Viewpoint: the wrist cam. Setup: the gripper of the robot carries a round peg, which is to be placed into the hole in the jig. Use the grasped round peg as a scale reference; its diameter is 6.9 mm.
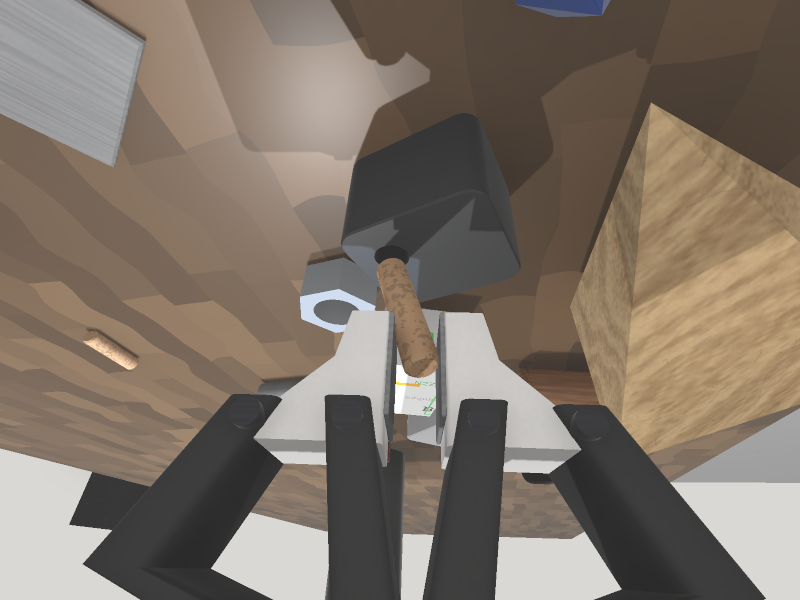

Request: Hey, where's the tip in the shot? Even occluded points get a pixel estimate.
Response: [390, 268]
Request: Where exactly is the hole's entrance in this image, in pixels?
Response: [391, 257]
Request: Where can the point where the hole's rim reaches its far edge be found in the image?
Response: [391, 268]
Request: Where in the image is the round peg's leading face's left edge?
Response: [379, 269]
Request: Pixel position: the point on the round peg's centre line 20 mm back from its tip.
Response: [409, 327]
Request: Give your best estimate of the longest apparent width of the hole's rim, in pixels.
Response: 35
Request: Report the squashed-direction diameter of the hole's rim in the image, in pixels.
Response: 23
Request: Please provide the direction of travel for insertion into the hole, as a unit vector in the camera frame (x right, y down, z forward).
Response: [0.04, -0.83, 0.56]
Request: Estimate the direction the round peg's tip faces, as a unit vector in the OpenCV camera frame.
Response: [-0.21, -0.65, 0.73]
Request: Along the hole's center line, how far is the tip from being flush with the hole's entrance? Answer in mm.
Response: 2.8 mm
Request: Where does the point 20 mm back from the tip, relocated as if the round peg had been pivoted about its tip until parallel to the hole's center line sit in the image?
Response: [385, 343]
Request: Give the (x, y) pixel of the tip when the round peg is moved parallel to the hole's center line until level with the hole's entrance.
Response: [391, 259]
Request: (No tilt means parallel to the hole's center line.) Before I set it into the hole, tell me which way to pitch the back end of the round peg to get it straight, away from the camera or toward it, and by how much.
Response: Away from the camera by 15°
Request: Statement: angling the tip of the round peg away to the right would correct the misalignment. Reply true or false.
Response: true
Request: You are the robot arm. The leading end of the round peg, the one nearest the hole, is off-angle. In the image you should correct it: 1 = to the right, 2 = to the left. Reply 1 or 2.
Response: 1
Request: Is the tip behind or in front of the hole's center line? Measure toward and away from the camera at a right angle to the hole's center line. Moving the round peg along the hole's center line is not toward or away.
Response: behind
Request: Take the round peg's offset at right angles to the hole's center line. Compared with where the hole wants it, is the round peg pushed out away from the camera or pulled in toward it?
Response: Pushed out
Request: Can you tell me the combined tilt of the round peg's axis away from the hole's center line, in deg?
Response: 20
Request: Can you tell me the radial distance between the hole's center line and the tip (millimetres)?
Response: 0.7
